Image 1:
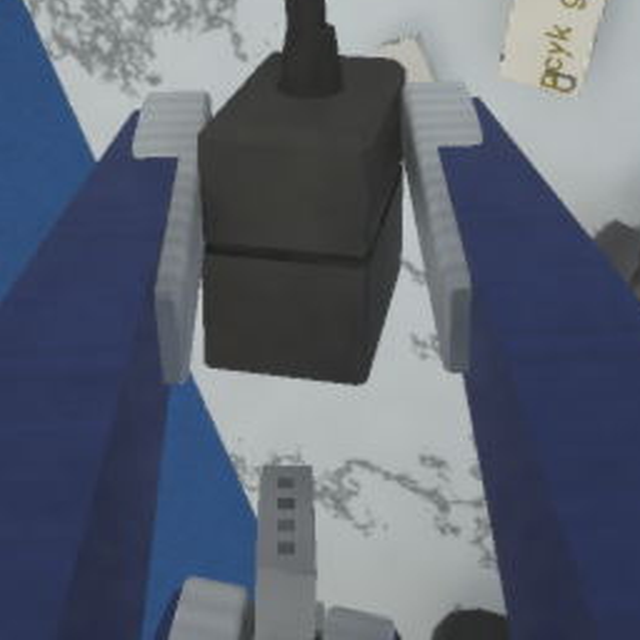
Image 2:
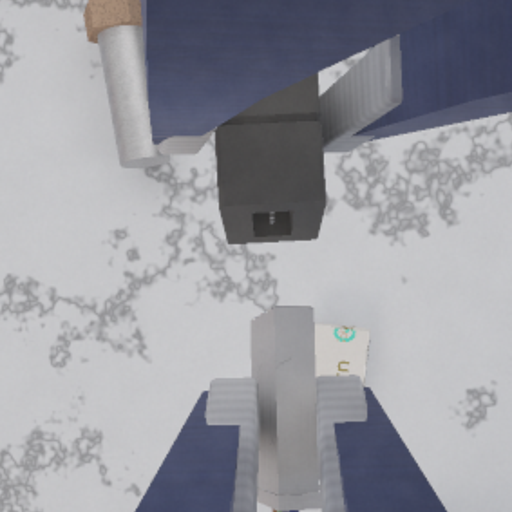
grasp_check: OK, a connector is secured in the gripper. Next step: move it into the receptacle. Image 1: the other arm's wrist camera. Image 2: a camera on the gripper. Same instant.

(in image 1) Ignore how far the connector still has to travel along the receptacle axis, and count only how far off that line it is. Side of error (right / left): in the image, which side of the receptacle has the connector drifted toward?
Left
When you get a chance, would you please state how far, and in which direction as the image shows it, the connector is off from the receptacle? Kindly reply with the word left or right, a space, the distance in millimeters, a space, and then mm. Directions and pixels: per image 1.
left 2.6 mm
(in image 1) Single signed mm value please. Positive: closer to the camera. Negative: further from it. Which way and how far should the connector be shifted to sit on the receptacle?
-11.4
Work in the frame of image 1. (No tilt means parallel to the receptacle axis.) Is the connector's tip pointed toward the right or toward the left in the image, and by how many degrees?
Toward the right, 2.1°
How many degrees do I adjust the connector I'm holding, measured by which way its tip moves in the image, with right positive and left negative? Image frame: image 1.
-2.1°
